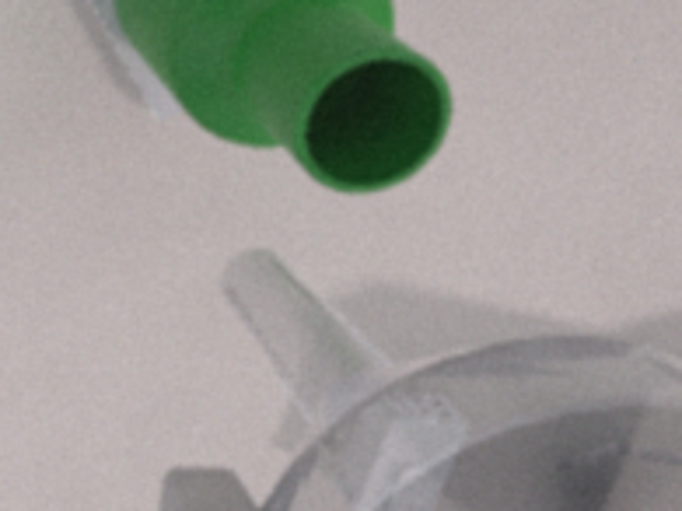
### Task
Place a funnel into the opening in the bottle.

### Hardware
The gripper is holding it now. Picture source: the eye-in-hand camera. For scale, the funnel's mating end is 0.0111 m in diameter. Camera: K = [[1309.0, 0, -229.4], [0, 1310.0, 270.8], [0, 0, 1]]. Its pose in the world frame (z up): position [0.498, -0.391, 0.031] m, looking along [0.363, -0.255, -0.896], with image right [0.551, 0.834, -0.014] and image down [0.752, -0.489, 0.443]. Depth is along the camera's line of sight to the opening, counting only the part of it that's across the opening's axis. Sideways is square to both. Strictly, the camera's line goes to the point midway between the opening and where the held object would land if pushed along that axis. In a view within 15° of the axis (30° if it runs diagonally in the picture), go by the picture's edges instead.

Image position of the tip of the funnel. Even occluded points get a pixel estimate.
(254, 279)
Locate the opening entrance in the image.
(373, 123)
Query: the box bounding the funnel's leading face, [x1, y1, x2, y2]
[220, 248, 287, 309]
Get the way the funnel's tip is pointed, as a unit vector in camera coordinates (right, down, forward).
[0.00, -0.40, 0.92]
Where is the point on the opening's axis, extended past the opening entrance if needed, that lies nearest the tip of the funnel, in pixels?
(377, 127)
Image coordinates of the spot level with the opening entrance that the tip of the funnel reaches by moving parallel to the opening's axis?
(251, 275)
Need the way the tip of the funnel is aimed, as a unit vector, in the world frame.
[0.03, -0.04, -1.00]
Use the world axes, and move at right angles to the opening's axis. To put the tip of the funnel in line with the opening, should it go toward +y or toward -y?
+y
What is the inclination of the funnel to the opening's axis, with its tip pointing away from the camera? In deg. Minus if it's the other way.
1
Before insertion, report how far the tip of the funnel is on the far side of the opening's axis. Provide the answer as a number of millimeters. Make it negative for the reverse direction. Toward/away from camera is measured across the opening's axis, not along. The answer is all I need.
6.6
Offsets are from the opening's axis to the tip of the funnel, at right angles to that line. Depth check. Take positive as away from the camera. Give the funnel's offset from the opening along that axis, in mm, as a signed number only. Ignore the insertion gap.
+6.6
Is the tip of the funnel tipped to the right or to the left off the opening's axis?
Left
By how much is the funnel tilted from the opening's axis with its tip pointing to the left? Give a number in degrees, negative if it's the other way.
3
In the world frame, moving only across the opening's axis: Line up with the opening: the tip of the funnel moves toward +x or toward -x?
-x
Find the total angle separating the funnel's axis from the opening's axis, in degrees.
3 degrees
